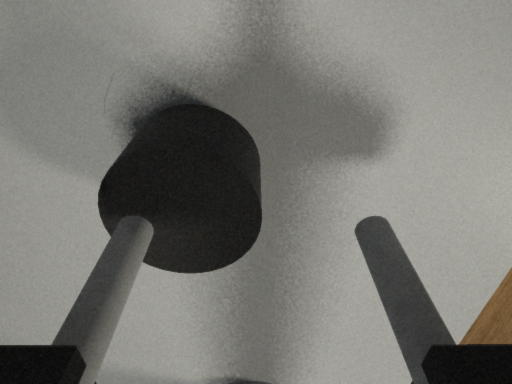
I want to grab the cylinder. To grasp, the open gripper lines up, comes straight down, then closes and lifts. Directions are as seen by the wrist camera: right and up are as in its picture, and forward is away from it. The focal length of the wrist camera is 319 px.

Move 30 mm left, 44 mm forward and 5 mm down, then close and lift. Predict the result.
It slips out as the fingers close.

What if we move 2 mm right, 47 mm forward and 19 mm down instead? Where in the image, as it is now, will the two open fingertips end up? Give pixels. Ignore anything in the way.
(188, 255) and (329, 255)

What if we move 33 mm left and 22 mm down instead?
(63, 289) and (263, 288)

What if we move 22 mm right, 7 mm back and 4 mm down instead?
(213, 241) and (425, 241)

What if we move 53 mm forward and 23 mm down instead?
(186, 260) and (323, 260)

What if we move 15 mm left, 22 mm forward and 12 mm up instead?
(136, 194) and (303, 194)

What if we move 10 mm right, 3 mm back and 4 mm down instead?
(180, 239) and (386, 239)

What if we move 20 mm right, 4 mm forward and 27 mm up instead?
(210, 154) and (404, 154)

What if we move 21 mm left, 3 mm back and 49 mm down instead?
(92, 366) and (298, 366)
